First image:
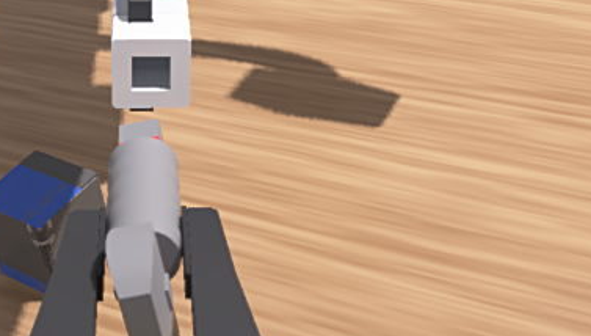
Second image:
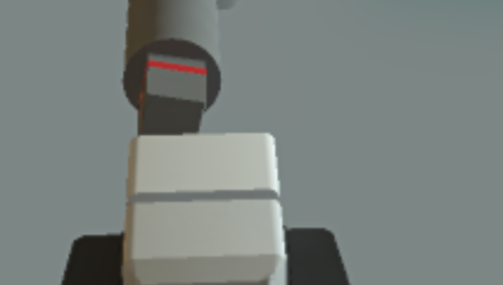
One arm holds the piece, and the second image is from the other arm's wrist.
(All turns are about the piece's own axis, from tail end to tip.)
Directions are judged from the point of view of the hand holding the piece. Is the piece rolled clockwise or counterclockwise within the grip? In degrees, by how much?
counterclockwise, 12°
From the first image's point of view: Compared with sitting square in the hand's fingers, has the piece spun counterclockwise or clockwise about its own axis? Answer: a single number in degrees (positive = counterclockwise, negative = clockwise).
12
